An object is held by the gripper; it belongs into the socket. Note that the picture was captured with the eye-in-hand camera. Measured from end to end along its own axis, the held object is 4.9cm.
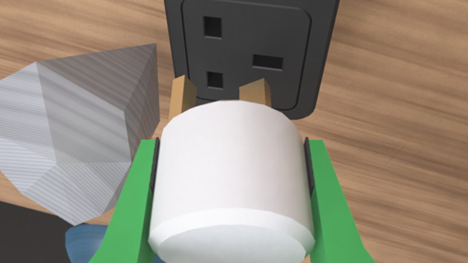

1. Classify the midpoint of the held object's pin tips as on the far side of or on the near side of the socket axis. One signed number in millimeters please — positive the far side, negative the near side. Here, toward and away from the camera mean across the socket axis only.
+3.6
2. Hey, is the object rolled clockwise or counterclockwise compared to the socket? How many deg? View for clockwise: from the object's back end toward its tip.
29 deg counterclockwise
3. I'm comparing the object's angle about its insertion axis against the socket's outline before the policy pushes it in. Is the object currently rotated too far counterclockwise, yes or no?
Yes.
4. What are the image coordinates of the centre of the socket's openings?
(243, 59)
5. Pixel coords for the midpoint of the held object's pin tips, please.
(232, 93)
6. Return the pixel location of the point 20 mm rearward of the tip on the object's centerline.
(232, 149)
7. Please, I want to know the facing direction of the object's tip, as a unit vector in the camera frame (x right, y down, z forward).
[0.00, -0.79, 0.61]
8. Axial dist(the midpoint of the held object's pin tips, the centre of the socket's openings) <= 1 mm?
No
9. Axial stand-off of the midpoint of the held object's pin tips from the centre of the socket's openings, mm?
11.7 mm
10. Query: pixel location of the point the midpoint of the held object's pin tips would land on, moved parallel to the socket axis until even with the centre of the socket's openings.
(238, 67)
